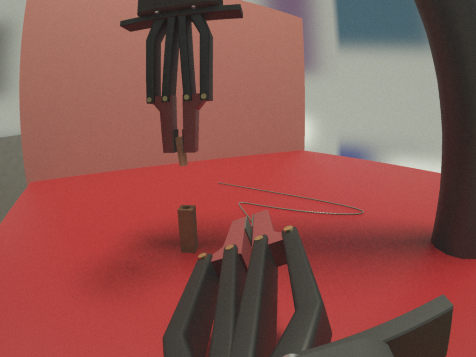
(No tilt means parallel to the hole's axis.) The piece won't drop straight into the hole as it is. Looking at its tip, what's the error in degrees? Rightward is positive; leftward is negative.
+6°
